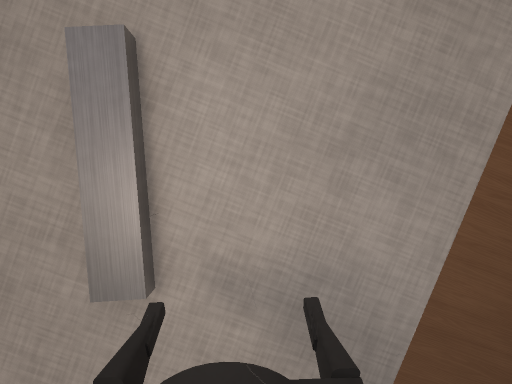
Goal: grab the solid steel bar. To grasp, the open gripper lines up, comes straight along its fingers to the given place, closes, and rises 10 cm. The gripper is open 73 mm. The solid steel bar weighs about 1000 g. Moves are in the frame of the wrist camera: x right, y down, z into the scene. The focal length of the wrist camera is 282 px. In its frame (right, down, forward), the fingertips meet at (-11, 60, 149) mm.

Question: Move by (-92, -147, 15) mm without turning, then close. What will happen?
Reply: The fingers miss it, and close on air.

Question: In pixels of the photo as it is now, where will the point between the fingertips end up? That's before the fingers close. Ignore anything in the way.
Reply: (78, 41)
